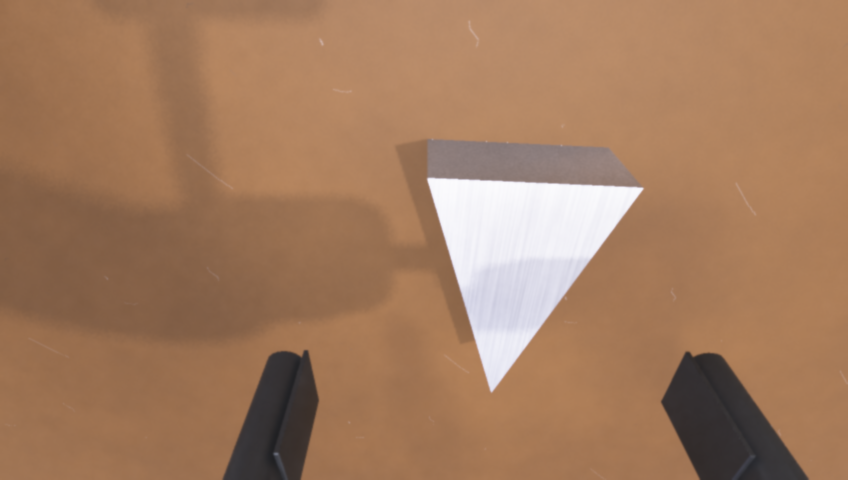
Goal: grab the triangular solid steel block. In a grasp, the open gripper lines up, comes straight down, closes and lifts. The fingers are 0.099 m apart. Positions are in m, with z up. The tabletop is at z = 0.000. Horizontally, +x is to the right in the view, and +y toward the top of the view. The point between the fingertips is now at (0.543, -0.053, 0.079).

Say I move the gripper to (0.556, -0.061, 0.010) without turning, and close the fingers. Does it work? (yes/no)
yes

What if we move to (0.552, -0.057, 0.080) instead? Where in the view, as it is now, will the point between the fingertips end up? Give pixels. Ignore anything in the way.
(525, 390)

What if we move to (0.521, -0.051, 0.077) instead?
(412, 365)

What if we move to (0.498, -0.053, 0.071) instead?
(334, 353)

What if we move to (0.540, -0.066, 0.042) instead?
(468, 316)
